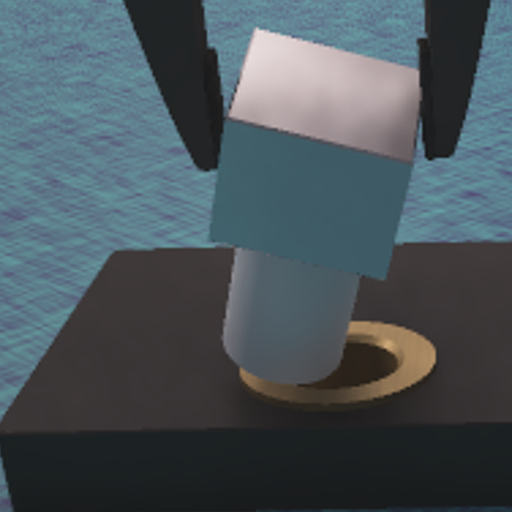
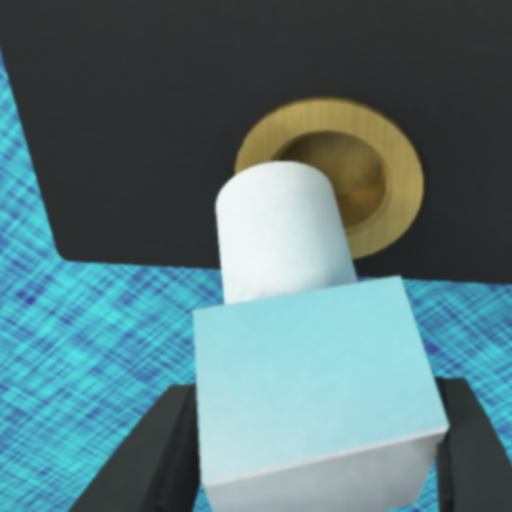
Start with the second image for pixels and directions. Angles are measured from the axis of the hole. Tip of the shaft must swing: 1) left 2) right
2
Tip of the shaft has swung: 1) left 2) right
1
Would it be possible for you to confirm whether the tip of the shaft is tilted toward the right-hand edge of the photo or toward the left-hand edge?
It is tilted toward the left-hand edge.
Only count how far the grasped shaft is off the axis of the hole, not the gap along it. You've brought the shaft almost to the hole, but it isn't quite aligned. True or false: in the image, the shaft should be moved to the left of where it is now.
False
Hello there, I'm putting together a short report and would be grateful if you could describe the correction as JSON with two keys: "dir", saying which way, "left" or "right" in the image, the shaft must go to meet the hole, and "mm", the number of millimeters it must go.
{"dir": "right", "mm": 10.1}
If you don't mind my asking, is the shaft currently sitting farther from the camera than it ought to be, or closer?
farther
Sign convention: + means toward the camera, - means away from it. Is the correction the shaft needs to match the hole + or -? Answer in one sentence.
The correction is +.
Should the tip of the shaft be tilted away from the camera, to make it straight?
Yes
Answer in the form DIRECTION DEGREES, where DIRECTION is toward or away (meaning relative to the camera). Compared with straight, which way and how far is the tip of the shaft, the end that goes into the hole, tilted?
toward 12
